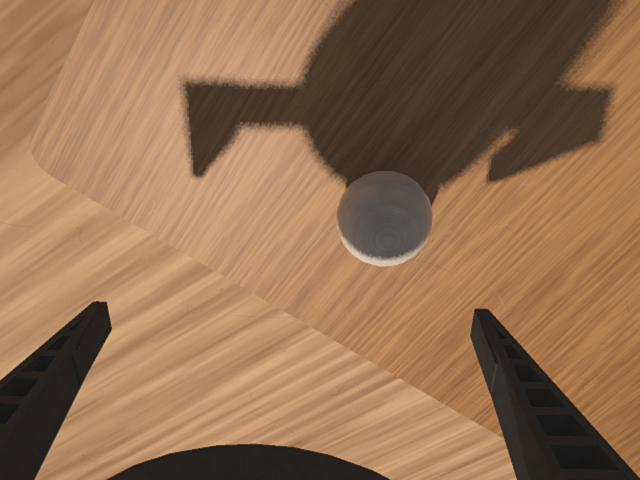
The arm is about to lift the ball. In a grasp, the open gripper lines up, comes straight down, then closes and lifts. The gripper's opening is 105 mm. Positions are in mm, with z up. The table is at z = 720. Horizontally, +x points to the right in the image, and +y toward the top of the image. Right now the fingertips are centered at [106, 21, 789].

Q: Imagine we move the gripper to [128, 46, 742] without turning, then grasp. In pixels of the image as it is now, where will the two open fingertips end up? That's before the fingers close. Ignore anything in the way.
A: [207, 177] and [515, 182]

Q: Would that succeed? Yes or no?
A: No

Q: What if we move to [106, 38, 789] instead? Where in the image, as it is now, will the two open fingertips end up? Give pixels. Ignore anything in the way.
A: [99, 266] and [479, 273]

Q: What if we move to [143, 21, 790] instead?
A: [233, 317] and [598, 324]

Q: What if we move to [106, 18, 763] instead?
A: [135, 279] and [451, 285]

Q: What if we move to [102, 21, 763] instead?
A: [123, 269] and [441, 275]

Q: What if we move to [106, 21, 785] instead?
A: [115, 306] and [468, 312]

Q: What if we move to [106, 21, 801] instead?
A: [94, 341] and [481, 348]
